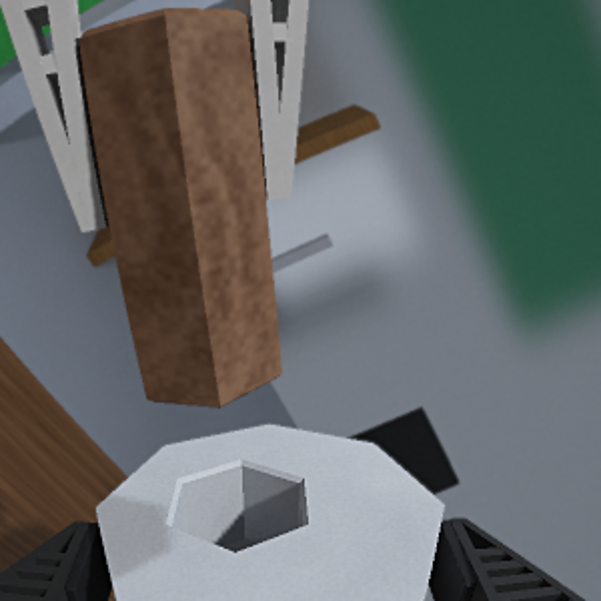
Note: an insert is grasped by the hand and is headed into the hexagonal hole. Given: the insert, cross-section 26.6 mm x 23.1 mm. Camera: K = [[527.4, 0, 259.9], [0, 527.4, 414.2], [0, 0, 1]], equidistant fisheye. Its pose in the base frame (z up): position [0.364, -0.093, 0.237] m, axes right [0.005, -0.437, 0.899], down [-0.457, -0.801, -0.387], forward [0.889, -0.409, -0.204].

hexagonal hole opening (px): [238, 500]
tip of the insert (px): [210, 374]
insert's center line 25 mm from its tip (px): [189, 237]
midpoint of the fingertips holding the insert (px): [185, 208]
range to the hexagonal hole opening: 11.1 cm
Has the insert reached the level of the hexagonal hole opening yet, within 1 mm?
no
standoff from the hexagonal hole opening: 0.0296 m
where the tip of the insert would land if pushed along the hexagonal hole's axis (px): [219, 508]
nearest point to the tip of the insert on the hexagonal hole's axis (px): [232, 368]
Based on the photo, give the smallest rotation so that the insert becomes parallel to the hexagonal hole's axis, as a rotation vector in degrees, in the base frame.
[5, 2, -5]
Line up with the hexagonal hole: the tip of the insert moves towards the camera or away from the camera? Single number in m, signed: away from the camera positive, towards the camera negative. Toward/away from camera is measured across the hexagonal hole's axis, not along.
0.0024
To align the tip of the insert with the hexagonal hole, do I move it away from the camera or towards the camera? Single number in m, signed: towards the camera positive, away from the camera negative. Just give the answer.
-0.0024
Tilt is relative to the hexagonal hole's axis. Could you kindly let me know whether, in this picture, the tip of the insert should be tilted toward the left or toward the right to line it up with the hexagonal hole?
The tip should be tilted toward the left.
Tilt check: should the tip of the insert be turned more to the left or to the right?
left
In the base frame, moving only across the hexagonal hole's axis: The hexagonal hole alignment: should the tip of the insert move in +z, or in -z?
+z
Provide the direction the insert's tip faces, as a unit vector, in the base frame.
[0.09, -0.93, -0.35]
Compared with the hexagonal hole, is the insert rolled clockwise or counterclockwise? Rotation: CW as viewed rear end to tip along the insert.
counterclockwise
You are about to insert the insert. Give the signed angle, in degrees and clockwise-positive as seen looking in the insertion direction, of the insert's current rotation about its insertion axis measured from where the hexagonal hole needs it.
-12.2°
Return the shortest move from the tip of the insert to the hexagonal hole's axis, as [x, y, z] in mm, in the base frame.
[2.8, -1.6, 3.4]
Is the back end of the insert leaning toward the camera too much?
Yes
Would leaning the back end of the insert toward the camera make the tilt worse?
Yes
